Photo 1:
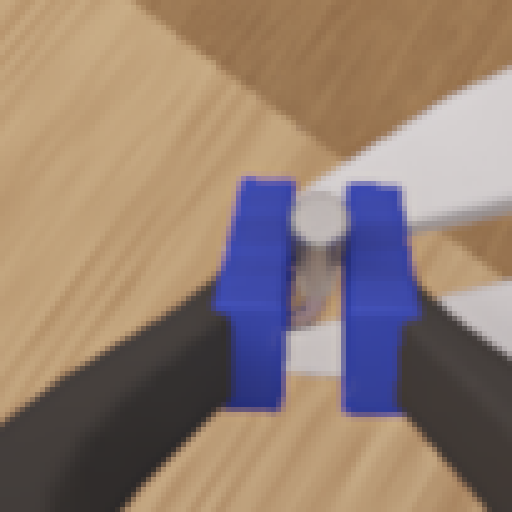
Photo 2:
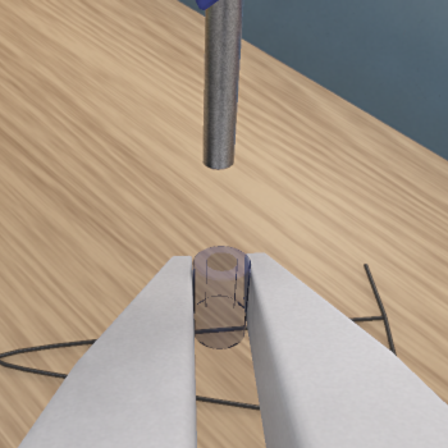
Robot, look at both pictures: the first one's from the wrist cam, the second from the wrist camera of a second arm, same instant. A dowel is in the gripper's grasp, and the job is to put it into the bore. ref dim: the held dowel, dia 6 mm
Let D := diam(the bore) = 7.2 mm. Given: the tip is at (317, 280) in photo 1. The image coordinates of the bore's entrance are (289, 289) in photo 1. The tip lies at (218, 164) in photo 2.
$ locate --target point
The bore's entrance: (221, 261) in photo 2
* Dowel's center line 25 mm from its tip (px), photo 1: (318, 261)
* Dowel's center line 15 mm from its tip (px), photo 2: (221, 81)
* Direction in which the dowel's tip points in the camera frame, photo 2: [0.02, 0.77, 0.64]
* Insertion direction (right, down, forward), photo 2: [0.03, 0.75, 0.66]
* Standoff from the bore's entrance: 25.7 mm
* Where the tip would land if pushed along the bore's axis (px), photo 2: (214, 271)
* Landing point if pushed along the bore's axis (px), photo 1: (312, 295)
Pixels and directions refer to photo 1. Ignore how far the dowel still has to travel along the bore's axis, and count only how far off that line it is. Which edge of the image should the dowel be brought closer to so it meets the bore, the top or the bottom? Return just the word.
top
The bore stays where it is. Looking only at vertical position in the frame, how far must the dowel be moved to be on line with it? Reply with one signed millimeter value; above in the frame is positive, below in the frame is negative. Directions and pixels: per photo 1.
+1.0 mm
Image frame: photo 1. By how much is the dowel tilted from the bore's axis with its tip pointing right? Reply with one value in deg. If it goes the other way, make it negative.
+2
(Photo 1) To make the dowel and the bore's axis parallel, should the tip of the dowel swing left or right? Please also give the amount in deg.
2° left
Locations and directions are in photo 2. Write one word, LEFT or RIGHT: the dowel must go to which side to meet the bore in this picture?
RIGHT
